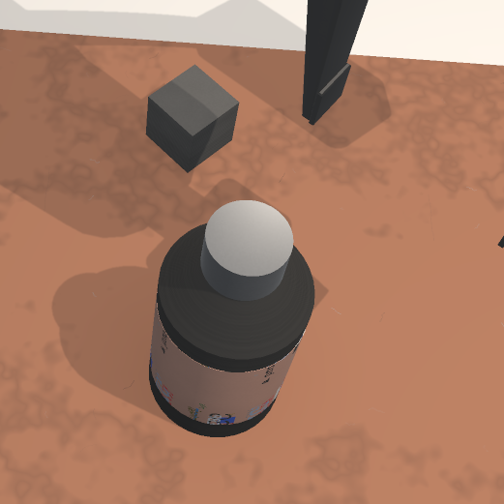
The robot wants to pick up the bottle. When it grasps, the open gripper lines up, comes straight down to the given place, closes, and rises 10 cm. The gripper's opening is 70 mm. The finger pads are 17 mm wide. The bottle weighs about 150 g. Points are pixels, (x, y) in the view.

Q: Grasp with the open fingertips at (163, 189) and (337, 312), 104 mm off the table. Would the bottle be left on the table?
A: No.
